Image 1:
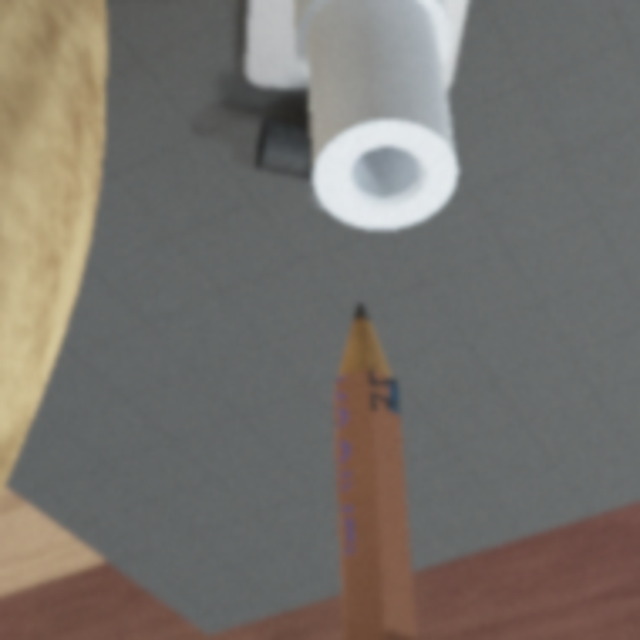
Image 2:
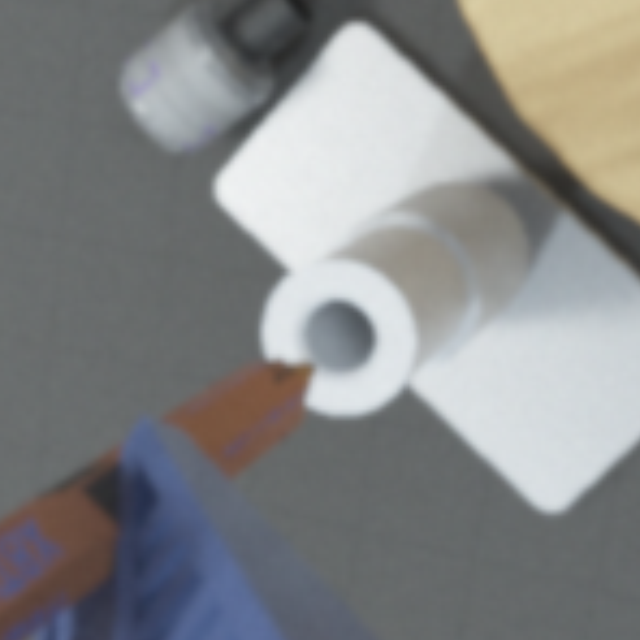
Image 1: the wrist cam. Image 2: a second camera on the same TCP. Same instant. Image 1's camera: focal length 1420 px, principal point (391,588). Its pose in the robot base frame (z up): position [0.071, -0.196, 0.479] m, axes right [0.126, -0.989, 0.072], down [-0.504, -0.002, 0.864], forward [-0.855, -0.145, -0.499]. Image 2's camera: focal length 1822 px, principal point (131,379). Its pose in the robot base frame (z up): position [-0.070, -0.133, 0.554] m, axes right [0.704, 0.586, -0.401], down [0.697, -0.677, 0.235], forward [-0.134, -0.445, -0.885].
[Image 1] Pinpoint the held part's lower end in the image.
(360,304)
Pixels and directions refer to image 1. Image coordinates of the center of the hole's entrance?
(385,177)
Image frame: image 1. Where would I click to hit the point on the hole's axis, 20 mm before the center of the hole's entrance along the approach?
(394,272)
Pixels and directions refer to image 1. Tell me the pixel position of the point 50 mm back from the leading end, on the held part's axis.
(377,602)
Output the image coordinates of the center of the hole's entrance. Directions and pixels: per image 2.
(338,337)
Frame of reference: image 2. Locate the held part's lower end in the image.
(313,366)
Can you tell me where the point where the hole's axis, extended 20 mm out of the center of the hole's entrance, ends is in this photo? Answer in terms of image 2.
(292,370)
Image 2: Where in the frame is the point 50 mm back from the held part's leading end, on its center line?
(165,470)
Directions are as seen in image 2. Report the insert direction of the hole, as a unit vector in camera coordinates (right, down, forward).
[0.40, -0.23, 0.89]
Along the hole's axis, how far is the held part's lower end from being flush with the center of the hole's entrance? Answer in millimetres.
29 mm
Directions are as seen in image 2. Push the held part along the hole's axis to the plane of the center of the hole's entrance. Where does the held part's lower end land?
(376,319)
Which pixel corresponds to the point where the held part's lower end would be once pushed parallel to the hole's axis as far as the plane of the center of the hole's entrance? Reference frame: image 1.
(349,164)
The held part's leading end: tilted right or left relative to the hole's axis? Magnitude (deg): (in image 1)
Right, 1°
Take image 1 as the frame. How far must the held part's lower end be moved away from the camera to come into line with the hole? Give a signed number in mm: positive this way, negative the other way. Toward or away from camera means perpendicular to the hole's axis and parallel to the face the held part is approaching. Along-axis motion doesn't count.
3
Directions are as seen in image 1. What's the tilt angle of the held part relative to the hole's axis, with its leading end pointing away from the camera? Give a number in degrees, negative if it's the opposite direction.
0
